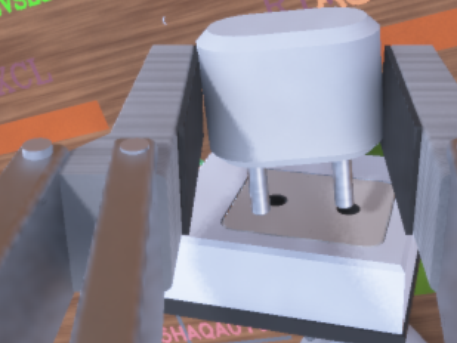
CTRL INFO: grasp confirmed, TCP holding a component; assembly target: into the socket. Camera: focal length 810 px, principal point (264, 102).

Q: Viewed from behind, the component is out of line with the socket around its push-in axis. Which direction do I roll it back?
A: Clockwise
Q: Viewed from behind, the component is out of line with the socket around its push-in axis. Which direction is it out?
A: Counterclockwise
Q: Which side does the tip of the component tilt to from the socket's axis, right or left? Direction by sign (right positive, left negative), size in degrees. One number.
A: 4
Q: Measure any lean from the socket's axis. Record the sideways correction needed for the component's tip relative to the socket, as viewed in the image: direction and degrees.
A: Left, 4°
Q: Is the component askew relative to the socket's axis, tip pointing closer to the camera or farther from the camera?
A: Closer
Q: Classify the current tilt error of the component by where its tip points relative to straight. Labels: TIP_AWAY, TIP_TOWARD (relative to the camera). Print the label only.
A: TIP_TOWARD
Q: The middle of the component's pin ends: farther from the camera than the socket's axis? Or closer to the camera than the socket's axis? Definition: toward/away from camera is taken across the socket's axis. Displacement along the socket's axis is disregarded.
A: Closer
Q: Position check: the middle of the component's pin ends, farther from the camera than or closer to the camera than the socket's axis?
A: Closer
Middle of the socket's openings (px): (311, 204)
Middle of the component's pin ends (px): (302, 208)
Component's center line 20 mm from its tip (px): (295, 127)
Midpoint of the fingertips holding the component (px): (291, 91)
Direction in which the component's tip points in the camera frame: [0.09, 0.93, 0.34]
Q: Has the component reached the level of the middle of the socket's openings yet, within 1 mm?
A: No
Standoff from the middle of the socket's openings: 11.4 mm
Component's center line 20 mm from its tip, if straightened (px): (302, 128)
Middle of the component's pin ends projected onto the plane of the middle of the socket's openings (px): (303, 250)
